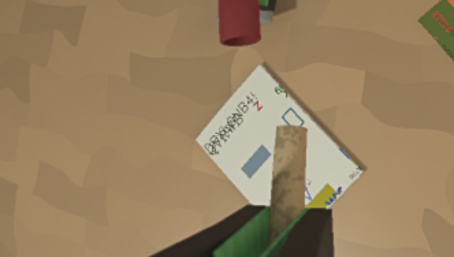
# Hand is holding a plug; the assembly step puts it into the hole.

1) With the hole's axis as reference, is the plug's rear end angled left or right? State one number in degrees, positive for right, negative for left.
-10
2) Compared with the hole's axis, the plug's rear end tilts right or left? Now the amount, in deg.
left, 10 degrees
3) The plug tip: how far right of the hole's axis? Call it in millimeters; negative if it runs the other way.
+14.7
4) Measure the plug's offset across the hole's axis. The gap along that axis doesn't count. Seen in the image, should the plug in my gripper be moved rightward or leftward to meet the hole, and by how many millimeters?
Leftward, 14.7 mm
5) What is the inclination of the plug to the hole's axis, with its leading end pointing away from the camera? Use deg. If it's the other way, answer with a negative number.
+5
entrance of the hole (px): [240, 41]
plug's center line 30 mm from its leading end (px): [286, 221]
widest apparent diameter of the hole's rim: 34 px
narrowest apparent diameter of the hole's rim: 9 px
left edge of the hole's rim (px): [223, 43]
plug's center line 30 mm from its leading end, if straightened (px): [303, 220]
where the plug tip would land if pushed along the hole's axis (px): [283, 37]
